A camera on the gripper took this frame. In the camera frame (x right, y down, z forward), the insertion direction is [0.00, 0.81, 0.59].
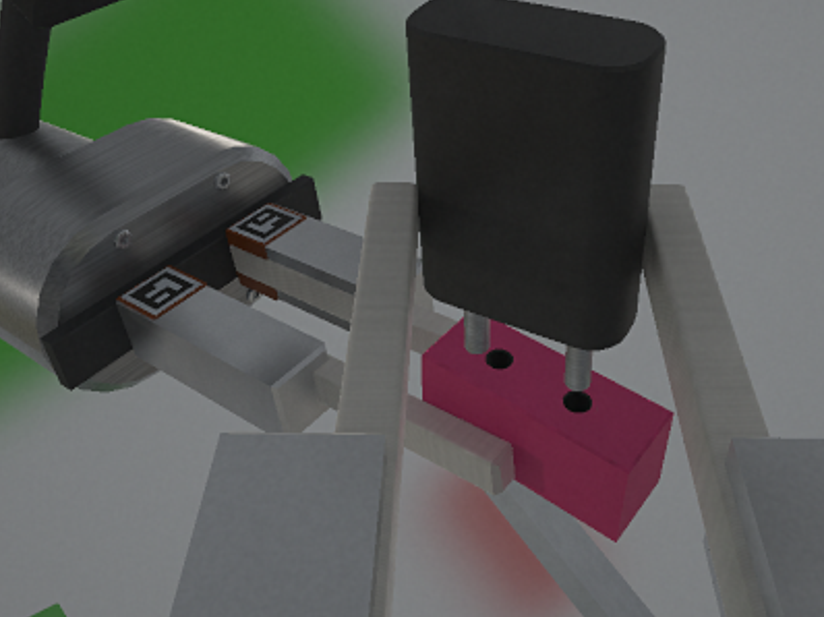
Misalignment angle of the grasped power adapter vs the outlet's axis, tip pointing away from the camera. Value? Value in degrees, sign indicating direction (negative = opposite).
-1

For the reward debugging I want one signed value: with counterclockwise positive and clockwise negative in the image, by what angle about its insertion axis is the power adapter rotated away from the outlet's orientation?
9°

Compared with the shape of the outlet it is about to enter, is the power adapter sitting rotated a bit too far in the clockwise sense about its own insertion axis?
No

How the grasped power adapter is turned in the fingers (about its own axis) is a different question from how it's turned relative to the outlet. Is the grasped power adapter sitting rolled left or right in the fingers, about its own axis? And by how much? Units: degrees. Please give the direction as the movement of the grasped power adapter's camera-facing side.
Left, 28°

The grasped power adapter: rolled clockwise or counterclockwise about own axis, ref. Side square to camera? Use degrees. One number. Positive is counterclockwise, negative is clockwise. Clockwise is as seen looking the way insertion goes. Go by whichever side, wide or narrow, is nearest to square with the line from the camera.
-25

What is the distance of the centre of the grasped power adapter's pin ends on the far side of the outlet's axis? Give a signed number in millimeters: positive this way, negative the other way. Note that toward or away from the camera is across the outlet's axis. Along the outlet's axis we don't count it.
-18

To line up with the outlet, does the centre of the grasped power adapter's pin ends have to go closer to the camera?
No

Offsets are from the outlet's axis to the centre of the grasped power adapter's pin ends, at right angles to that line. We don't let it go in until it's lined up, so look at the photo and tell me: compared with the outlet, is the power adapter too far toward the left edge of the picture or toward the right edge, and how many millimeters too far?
Toward the left edge, 2 mm

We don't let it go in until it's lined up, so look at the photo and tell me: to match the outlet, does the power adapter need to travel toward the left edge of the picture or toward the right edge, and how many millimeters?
Toward the right edge, 2 mm

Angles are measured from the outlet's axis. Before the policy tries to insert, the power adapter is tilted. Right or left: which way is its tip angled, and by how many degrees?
Right, 2 degrees

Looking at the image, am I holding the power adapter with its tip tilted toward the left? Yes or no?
No
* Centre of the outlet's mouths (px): (537, 379)
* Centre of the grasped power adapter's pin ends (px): (526, 365)
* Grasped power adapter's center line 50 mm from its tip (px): (530, 110)
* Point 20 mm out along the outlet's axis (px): (543, 307)
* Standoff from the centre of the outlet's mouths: 23 mm
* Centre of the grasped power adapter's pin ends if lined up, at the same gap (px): (544, 295)
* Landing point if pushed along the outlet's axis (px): (520, 451)
